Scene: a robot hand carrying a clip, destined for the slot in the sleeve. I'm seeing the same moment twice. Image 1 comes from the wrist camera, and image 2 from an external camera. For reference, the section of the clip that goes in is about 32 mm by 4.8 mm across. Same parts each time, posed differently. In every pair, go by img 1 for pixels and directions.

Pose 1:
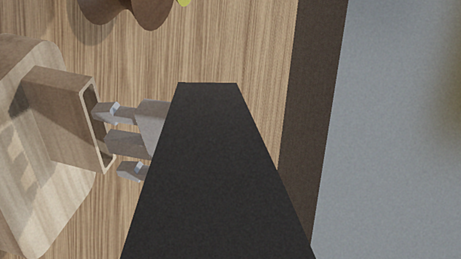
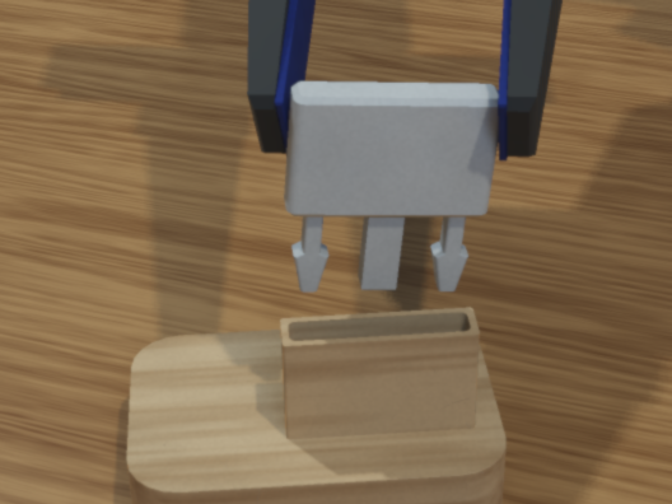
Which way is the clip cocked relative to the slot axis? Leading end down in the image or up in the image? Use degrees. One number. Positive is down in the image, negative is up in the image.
3
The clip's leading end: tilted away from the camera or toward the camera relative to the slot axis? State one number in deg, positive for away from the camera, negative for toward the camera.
4
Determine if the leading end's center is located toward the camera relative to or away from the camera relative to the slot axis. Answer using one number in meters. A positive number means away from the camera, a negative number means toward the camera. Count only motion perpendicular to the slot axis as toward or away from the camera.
-0.0030
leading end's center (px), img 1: (108, 140)
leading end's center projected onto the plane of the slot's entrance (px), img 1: (91, 136)
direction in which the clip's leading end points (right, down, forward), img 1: [-0.90, -0.15, 0.42]
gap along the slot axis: 0.0064 m

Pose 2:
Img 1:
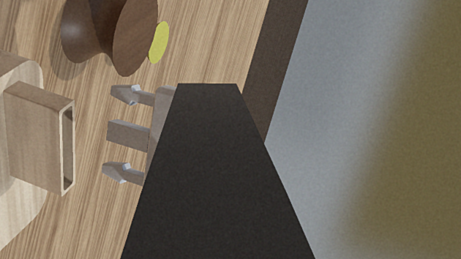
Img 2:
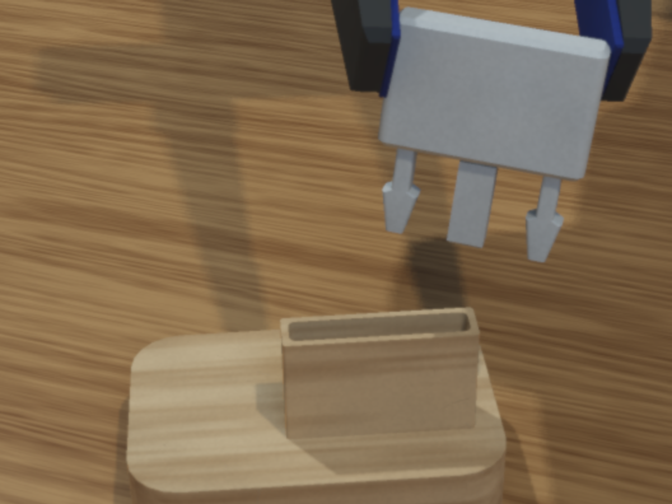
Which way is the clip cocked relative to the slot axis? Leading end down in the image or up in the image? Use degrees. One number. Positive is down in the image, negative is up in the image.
2
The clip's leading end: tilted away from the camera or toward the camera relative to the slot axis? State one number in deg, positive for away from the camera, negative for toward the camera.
9
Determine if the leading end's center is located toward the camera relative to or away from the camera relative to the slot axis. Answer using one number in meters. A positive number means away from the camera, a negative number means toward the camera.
-0.0109
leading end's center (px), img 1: (110, 129)
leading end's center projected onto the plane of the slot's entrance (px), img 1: (65, 112)
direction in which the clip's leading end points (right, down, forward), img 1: [-0.87, -0.26, 0.41]
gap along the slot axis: 0.0169 m
